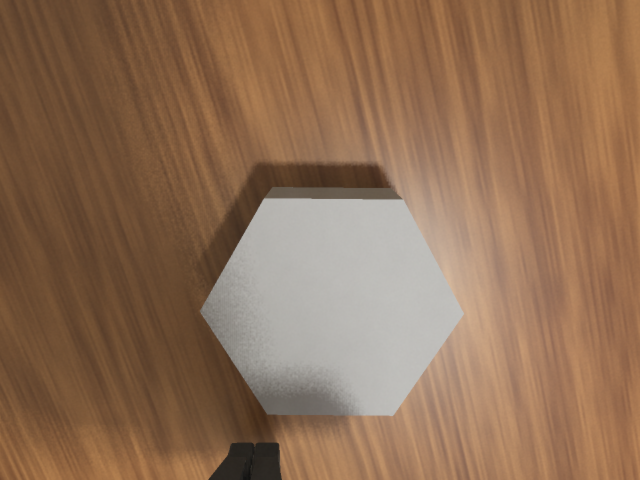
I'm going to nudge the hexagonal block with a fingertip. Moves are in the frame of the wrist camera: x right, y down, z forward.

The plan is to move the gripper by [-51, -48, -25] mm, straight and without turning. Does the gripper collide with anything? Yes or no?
No

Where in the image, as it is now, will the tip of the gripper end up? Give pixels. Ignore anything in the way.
[67, 330]

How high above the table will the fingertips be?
24 mm
